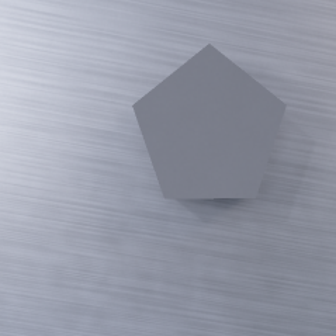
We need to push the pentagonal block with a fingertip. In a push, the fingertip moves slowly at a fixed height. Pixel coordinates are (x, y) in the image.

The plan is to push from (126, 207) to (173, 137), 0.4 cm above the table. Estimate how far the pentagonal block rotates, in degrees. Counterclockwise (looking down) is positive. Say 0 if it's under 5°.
-18
